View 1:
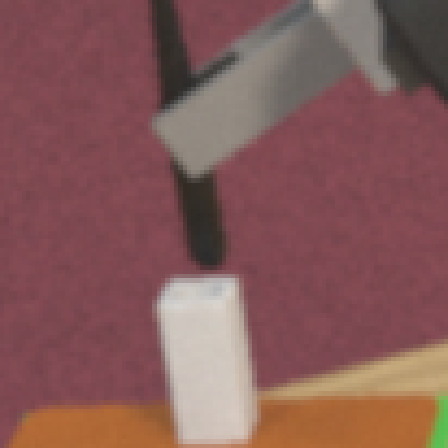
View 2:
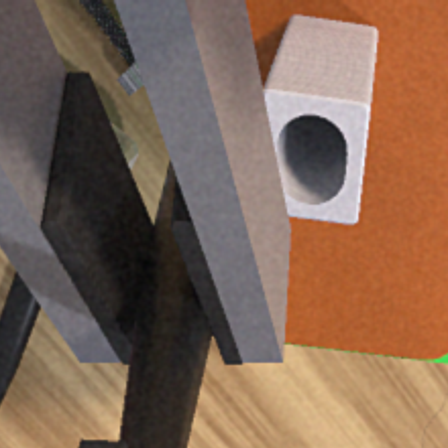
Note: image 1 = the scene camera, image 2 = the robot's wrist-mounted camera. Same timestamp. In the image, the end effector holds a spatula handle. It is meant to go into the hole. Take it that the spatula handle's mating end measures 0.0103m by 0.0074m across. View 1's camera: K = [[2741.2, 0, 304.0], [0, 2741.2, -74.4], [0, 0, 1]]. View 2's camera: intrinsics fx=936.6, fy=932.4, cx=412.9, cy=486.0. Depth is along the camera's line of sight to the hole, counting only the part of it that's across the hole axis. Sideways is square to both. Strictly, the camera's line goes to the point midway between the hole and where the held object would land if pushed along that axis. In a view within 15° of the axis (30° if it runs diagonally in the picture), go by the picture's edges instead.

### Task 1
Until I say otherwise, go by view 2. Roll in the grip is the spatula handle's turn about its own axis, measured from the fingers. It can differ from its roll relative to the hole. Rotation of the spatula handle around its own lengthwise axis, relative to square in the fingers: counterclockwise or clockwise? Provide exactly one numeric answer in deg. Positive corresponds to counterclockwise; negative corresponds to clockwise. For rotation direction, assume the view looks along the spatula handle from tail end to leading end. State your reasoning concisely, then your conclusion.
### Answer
Across its leading end, its midline runs from (190, 142) to (224, 145)
Square in the fingers, that would run from (190, 144) to (223, 143)
So it's rolled about 8° clockwise
So: -8
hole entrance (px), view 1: (197, 291)
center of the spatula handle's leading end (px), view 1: (211, 265)
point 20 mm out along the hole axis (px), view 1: (185, 215)
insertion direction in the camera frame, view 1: [0.13, 0.95, 0.28]
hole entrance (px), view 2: (311, 160)
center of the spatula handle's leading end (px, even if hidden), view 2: (207, 143)
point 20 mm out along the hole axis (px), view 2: (297, 224)
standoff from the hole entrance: 0.4 mm
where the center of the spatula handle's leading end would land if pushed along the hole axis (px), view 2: (207, 142)
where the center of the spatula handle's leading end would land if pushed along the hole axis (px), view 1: (211, 267)
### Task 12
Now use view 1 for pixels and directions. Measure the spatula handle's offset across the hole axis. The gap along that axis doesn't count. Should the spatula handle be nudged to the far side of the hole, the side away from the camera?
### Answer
No
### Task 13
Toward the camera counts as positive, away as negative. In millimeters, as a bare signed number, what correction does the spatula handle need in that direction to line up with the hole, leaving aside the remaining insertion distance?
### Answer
13.3
